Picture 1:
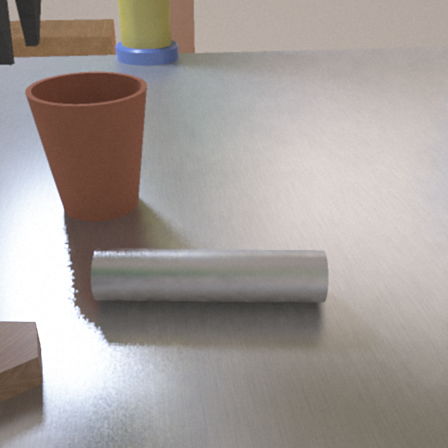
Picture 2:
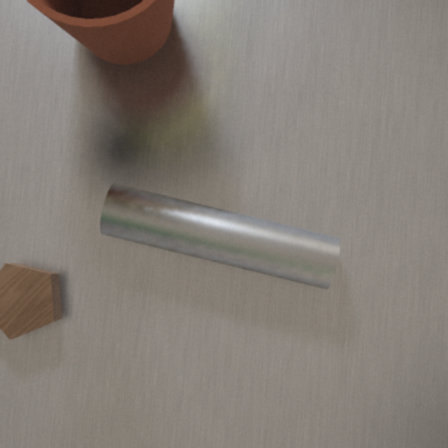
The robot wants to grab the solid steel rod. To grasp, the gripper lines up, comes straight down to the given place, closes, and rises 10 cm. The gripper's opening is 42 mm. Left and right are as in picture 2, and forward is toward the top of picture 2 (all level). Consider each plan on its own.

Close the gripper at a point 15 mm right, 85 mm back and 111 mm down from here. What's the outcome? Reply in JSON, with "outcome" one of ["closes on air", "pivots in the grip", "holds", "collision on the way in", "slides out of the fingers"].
{"outcome": "closes on air"}

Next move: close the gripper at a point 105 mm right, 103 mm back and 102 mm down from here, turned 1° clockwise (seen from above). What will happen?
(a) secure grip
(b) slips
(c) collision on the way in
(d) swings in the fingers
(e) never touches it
a

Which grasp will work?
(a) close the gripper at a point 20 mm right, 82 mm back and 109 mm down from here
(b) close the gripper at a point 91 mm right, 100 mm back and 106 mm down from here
(b)
